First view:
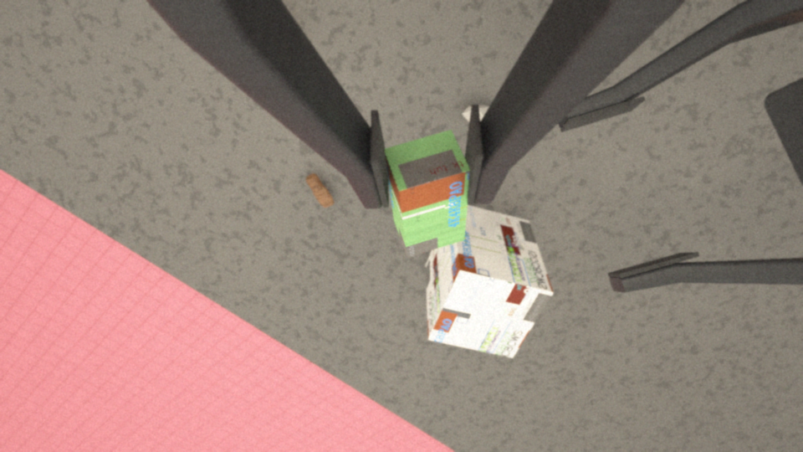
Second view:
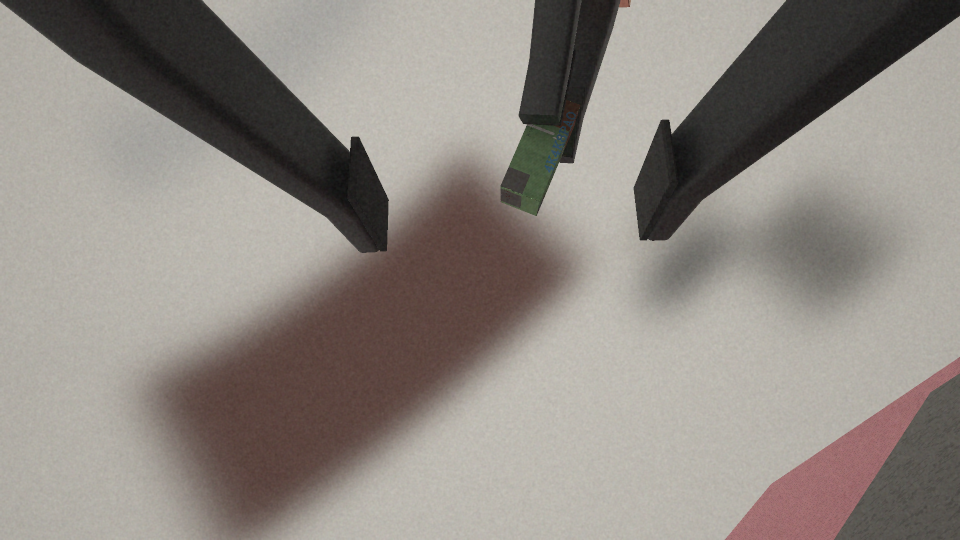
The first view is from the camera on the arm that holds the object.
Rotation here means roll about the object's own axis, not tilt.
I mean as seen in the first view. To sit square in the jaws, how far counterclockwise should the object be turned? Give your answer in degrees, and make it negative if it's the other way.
-17
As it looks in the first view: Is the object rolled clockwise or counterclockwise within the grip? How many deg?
17 deg counterclockwise
